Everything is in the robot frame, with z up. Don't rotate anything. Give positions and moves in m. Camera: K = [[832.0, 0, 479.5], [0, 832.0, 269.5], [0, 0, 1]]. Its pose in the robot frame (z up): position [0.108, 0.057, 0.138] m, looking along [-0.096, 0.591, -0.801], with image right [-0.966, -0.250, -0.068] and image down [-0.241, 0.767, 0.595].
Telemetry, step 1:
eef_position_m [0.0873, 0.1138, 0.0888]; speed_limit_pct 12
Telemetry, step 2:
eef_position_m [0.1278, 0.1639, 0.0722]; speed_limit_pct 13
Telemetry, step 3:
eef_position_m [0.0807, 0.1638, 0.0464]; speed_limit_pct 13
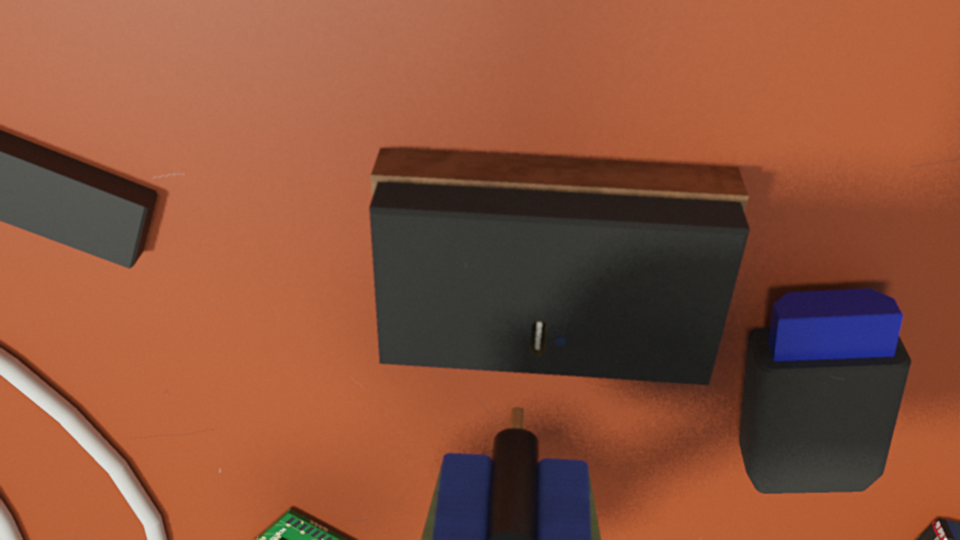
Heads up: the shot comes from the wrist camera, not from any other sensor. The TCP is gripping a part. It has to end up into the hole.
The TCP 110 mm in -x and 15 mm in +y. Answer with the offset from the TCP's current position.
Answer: [-0.1100, 0.0150, 0.0000]
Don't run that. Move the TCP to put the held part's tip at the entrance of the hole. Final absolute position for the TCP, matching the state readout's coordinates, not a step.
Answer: [0.0791, 0.1568, 0.0311]
